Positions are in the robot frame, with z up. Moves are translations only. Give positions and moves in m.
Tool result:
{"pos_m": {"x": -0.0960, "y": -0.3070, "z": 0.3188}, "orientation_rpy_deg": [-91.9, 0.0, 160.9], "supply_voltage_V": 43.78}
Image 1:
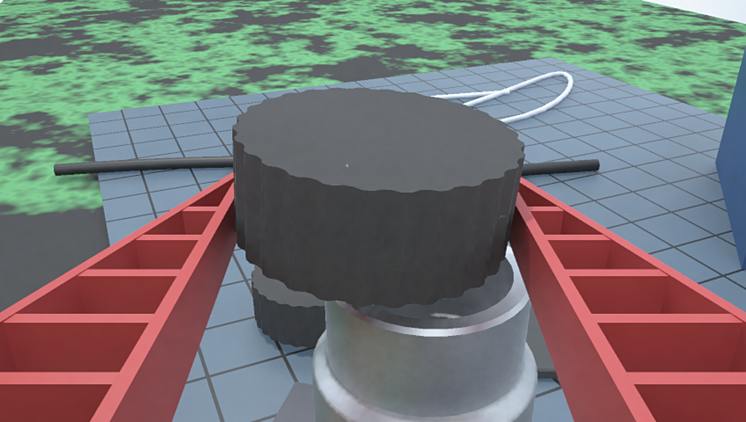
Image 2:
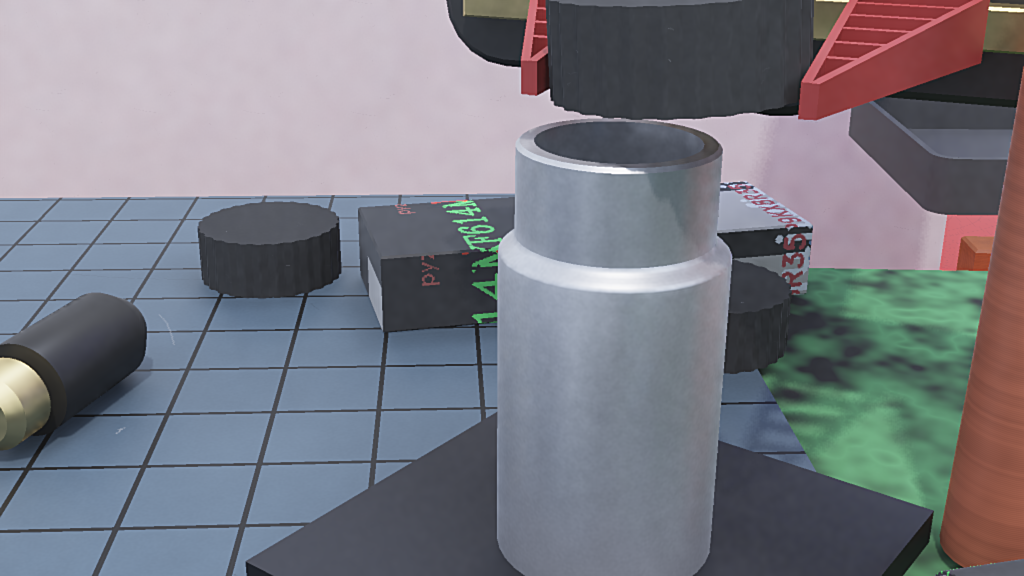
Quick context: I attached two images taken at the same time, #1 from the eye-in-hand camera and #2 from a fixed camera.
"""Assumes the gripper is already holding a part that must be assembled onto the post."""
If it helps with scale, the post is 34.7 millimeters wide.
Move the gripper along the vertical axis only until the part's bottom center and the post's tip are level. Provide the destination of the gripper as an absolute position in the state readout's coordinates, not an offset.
{"x": -0.0960, "y": -0.3070, "z": 0.3102}

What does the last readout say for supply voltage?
43.78 V
